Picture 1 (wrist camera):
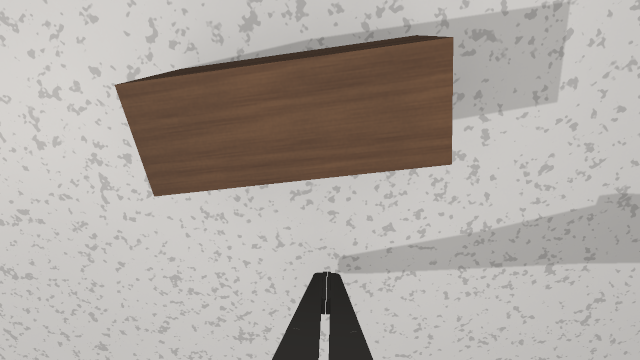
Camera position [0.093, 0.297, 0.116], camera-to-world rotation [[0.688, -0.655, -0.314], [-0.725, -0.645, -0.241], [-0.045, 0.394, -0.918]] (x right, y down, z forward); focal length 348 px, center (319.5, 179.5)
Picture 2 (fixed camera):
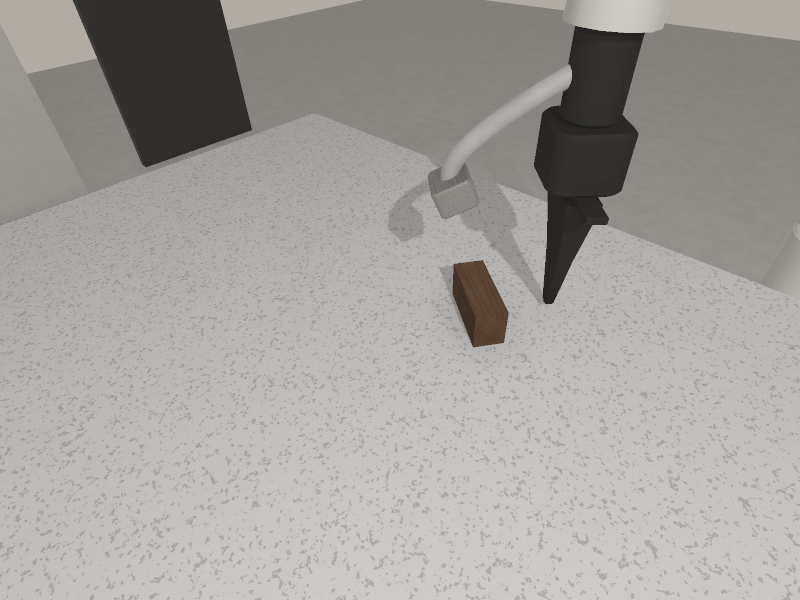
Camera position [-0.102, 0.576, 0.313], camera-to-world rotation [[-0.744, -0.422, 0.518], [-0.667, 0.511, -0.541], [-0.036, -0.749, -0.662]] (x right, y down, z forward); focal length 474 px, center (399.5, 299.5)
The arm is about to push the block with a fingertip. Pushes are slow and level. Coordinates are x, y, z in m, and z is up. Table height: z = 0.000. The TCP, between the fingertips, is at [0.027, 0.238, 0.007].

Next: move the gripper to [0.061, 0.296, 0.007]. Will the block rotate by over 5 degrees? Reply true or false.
true

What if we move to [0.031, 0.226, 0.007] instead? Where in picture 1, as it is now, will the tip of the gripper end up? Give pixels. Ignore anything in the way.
[355, 290]

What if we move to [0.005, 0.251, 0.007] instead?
[265, 289]

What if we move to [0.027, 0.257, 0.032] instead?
[278, 296]

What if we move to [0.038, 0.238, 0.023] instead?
[348, 292]
